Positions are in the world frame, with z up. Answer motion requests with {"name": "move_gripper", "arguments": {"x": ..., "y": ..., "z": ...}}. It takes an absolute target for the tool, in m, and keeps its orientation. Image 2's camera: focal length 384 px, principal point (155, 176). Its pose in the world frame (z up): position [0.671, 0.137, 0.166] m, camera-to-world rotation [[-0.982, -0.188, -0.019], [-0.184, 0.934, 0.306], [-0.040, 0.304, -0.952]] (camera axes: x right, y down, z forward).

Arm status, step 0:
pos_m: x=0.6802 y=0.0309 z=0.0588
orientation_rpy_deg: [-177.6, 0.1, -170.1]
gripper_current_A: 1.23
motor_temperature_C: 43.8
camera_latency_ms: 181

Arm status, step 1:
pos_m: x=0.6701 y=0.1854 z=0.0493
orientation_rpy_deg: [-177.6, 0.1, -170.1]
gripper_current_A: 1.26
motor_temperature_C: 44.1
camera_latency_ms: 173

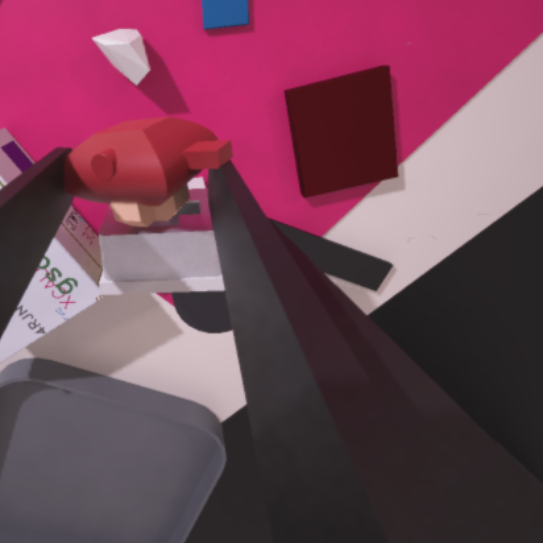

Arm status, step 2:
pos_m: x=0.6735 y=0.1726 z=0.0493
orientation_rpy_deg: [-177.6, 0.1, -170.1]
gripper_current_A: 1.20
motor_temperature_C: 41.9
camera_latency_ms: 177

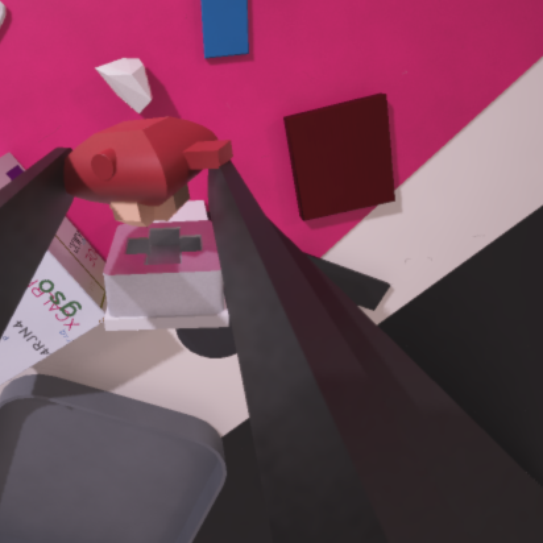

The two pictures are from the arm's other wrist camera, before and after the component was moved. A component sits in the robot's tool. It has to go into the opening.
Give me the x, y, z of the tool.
x=0.6735 y=0.1726 z=0.0493
